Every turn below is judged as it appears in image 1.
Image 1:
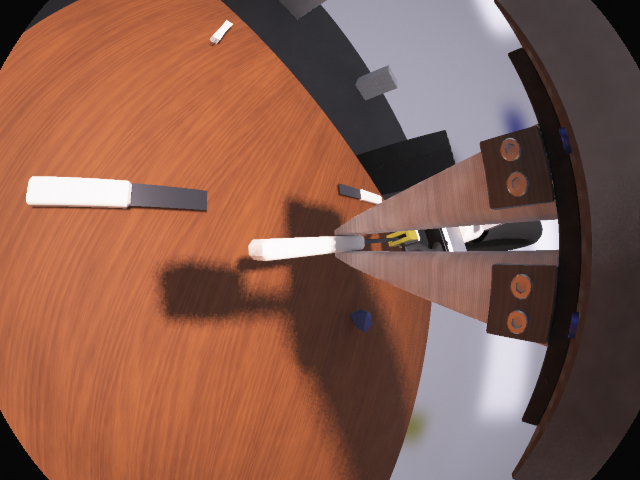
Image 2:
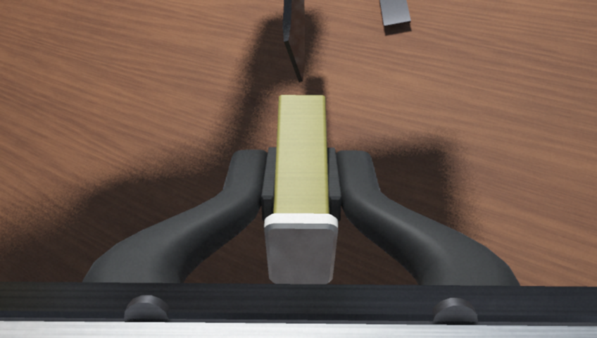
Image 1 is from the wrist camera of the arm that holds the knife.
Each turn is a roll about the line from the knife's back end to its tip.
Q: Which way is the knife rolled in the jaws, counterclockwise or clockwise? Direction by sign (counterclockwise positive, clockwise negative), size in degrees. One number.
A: -0.1
